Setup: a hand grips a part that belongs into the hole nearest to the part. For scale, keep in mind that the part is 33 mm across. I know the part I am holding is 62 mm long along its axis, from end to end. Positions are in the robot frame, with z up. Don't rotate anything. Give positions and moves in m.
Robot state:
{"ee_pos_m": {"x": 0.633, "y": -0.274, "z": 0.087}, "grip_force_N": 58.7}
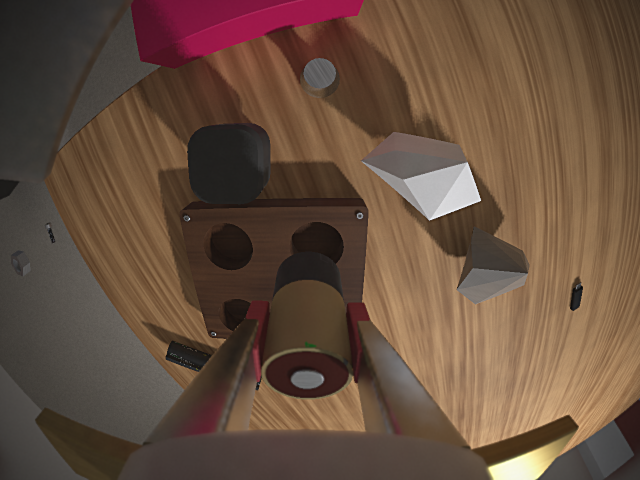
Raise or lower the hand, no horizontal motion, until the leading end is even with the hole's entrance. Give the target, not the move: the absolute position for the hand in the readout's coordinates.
{"x": 0.633, "y": -0.274, "z": 0.048}

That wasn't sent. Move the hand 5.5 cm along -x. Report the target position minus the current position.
{"x": -0.055, "y": 0.000, "z": 0.000}
